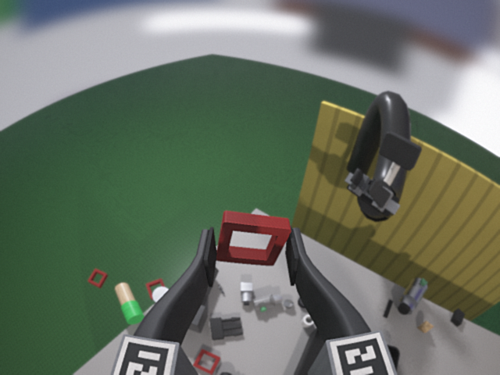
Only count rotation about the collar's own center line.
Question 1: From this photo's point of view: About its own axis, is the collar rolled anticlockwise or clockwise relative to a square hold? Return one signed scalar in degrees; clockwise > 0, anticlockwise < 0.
12
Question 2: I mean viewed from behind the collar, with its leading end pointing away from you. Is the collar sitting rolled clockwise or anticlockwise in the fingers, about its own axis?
clockwise
